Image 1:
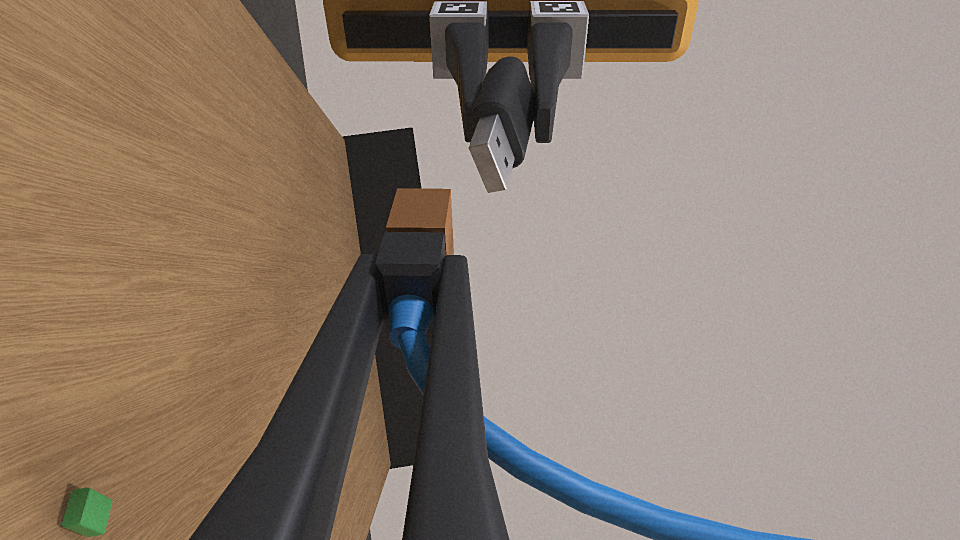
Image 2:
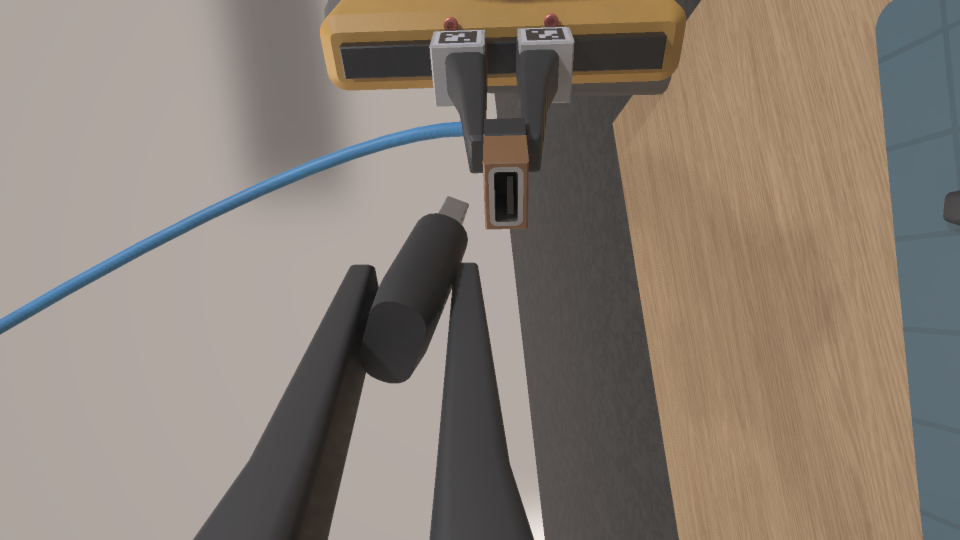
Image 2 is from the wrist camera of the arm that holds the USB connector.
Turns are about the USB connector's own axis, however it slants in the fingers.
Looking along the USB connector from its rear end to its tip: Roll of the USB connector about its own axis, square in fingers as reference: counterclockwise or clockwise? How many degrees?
clockwise, 20°
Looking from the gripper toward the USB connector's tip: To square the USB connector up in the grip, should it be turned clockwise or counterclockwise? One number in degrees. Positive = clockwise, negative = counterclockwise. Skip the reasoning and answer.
-20
